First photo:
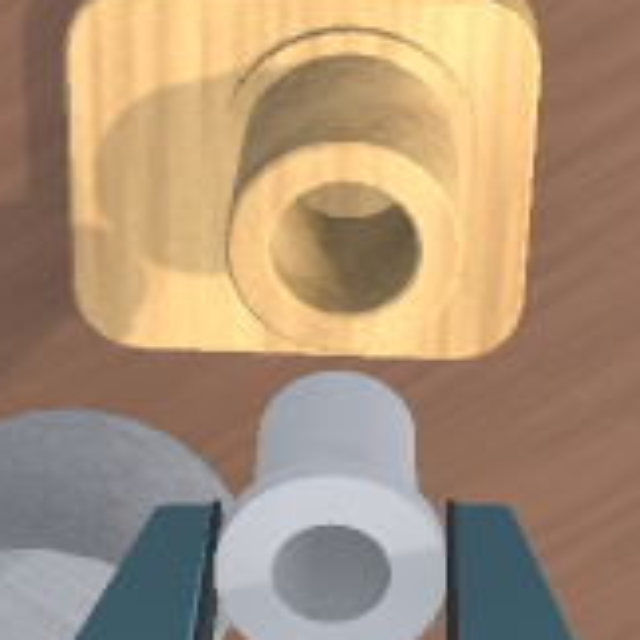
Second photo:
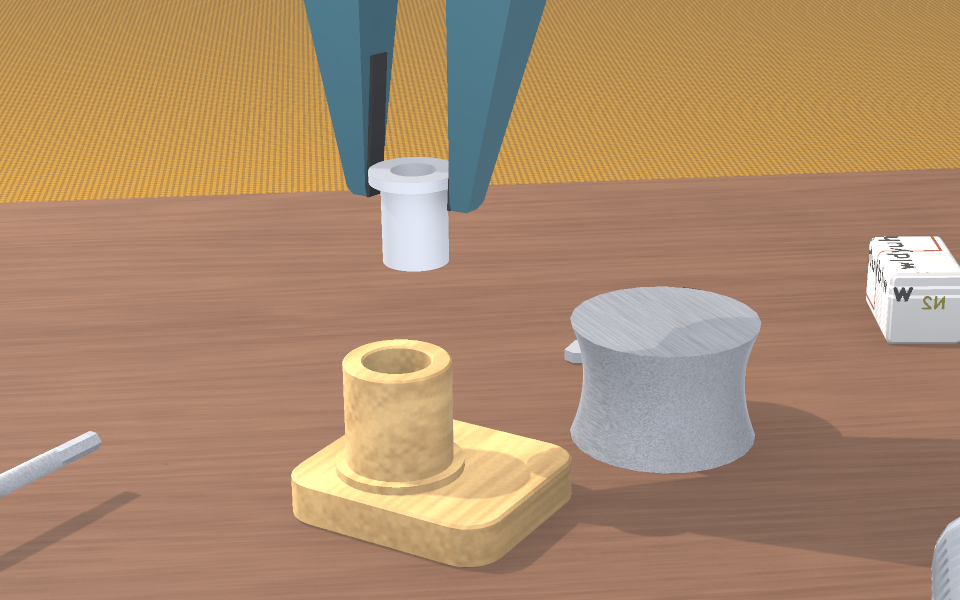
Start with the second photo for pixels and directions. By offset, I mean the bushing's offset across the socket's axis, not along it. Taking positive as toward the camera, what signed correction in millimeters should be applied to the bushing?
+6.2 mm
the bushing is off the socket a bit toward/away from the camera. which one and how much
away, 6.2 mm
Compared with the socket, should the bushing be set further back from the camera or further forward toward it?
Further forward
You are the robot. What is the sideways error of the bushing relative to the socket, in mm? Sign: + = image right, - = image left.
+3.8 mm
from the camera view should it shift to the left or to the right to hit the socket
to the left
